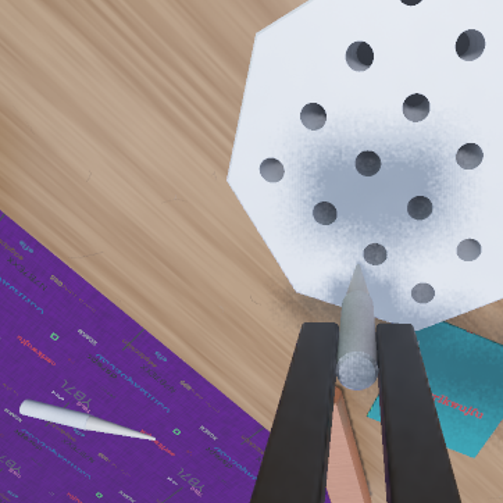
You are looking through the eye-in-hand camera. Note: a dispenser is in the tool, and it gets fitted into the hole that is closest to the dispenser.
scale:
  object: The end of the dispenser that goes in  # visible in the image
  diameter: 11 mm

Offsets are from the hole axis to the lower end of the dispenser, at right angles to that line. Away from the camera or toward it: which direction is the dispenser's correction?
Toward the camera.
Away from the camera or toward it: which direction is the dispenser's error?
Away from the camera.
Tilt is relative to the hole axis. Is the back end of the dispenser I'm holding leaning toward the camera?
Yes.
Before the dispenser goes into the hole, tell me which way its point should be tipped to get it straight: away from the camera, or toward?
Toward
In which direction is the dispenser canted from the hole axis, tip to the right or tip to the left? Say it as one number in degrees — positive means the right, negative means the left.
-3.3
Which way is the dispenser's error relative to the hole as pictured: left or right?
Left
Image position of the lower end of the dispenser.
(358, 266)
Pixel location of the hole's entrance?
(375, 254)
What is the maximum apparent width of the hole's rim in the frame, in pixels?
24 px
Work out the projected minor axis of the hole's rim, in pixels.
22 px
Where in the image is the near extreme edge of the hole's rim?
(377, 243)
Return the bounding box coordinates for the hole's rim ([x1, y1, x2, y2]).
[363, 243, 387, 265]
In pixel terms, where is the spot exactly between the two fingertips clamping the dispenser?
(357, 337)
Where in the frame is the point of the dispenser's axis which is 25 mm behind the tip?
(357, 281)
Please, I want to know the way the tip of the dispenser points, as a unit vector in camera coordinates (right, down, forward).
[0.02, -0.26, 0.96]
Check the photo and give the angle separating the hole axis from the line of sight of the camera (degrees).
23.8°
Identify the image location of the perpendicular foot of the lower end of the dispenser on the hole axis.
(374, 261)
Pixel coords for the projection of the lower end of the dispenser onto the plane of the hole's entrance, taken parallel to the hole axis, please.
(359, 258)
